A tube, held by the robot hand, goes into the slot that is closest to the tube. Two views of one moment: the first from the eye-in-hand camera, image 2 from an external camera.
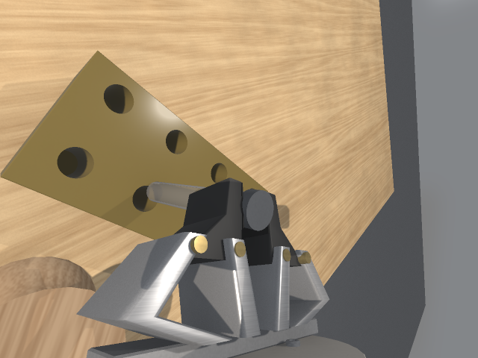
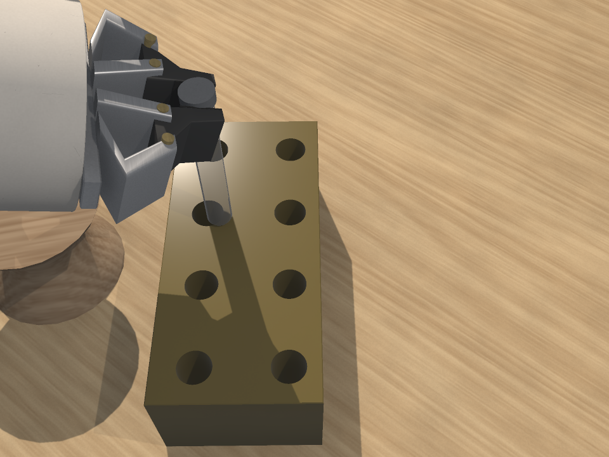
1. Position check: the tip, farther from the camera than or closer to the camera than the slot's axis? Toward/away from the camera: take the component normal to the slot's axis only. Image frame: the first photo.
farther
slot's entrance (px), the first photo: [145, 198]
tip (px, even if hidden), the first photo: [155, 191]
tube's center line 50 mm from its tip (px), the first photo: [204, 200]
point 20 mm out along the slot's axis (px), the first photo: [161, 202]
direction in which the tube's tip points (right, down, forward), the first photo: [-0.69, -0.04, 0.73]
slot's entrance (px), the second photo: [207, 213]
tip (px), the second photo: [219, 216]
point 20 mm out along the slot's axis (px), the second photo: [202, 188]
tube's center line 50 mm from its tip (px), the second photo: [207, 148]
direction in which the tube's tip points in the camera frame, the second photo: [0.01, 0.57, 0.82]
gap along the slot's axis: 1.1 mm
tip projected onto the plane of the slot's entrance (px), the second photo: [220, 217]
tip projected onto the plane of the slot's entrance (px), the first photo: [154, 191]

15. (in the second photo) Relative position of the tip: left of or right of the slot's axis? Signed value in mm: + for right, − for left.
5.4

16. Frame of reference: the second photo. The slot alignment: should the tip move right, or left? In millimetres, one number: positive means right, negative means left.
-5.4
